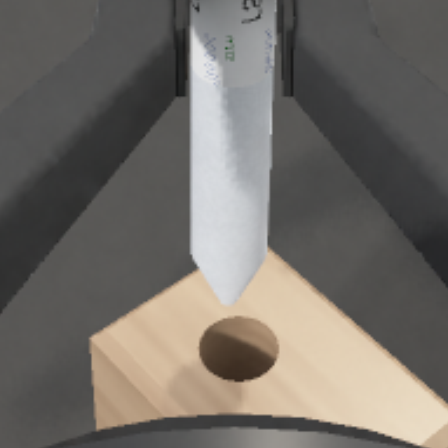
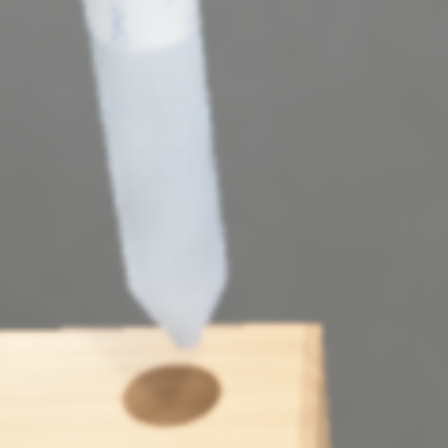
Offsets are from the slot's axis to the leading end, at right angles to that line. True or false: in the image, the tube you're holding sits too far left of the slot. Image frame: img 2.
False
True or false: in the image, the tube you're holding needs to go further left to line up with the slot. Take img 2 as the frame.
True
